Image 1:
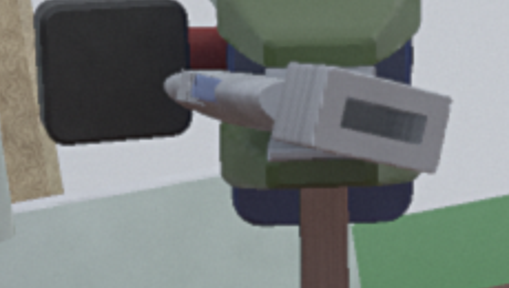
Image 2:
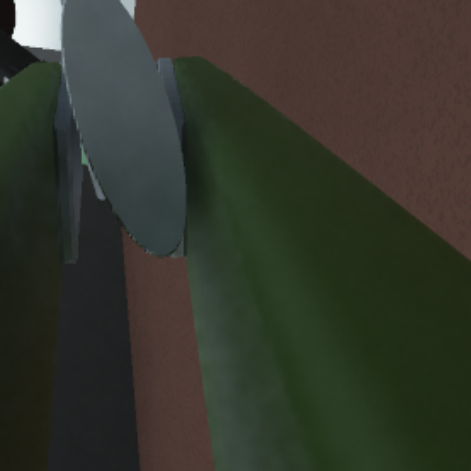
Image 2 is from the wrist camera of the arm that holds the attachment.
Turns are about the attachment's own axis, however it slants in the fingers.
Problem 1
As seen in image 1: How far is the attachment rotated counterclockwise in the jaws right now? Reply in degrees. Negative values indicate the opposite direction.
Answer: -16

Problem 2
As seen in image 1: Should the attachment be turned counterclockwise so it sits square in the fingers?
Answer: yes

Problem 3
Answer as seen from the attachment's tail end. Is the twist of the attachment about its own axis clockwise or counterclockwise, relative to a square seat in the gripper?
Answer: counterclockwise

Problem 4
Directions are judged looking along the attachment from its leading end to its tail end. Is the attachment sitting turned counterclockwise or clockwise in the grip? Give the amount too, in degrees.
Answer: clockwise, 16°

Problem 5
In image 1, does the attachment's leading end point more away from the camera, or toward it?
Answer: toward
